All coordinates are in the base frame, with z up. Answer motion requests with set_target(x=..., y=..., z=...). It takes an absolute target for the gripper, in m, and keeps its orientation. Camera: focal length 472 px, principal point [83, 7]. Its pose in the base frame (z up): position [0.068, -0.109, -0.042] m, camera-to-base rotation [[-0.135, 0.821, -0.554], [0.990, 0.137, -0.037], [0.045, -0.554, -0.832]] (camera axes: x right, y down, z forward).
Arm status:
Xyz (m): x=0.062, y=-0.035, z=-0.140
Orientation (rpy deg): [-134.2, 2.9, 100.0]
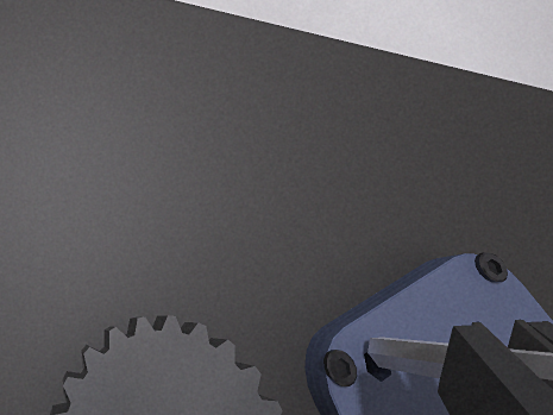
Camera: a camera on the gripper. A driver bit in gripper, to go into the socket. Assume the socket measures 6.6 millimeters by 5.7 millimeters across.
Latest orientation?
[-134.2, 2.9, 100.0]

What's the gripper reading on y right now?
-0.035

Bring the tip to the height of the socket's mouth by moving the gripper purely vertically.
set_target(x=0.062, y=-0.035, z=-0.143)
